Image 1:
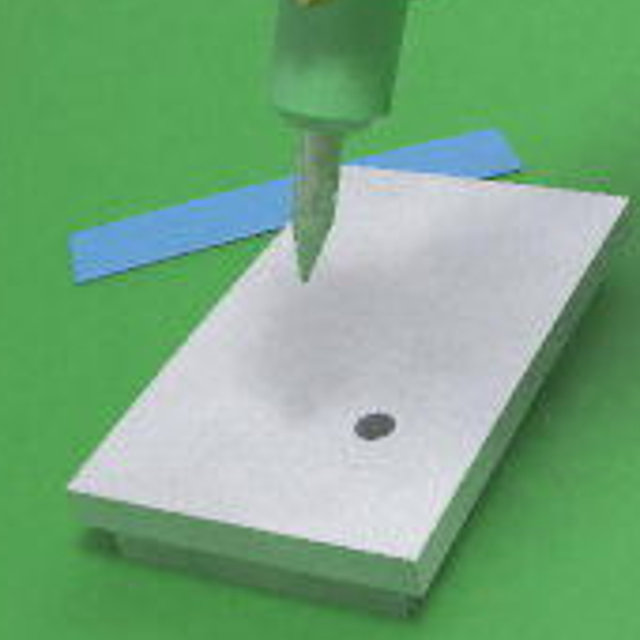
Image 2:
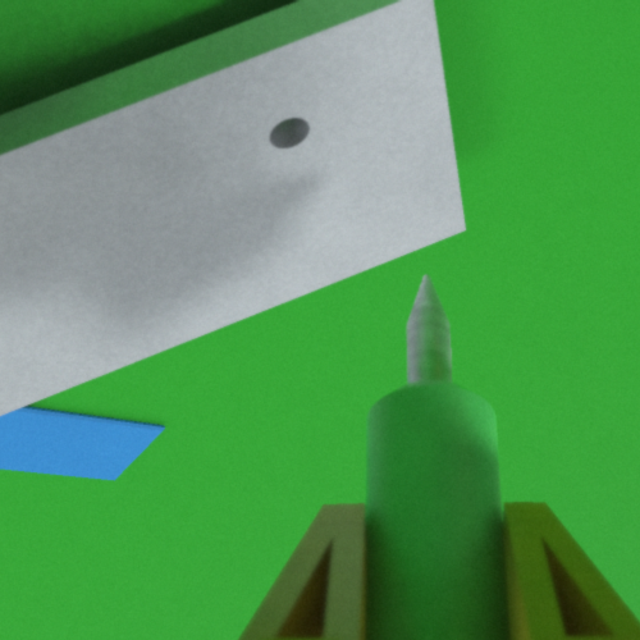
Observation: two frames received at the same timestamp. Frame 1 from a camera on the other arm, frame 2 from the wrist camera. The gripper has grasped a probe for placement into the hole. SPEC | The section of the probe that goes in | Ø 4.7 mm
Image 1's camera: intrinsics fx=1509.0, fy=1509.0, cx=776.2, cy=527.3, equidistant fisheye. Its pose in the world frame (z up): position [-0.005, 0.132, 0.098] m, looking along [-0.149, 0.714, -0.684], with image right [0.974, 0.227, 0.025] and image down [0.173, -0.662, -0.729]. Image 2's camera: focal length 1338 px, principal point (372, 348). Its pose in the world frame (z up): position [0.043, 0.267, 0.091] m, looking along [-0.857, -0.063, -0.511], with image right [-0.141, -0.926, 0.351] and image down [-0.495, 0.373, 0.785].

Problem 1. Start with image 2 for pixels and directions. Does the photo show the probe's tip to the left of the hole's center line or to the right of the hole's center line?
Right
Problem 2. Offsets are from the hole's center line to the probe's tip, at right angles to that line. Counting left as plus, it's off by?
-7.3 mm
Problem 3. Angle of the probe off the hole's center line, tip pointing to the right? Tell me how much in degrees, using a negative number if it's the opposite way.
18.7
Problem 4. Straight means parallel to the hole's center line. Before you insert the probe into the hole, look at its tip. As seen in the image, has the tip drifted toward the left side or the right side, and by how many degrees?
The right side, 18.7 degrees
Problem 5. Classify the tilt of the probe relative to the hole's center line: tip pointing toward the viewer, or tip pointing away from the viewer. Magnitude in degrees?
9.8° away
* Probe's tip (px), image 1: (304, 282)
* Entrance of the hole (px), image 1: (374, 426)
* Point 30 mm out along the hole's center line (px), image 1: (337, 213)
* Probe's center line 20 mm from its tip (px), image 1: (328, 100)
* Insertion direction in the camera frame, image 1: [-0.03, 0.73, 0.68]
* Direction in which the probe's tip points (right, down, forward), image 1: [-0.22, 0.88, 0.42]
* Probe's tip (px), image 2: (426, 276)
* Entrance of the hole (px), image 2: (289, 133)
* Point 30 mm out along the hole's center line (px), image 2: (377, 326)
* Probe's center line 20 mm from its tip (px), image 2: (431, 425)
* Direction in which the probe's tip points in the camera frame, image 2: [0.00, -0.80, 0.60]
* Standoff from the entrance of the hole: 25.8 mm
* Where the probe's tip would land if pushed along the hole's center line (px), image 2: (348, 116)
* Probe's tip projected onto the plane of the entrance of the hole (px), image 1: (341, 464)
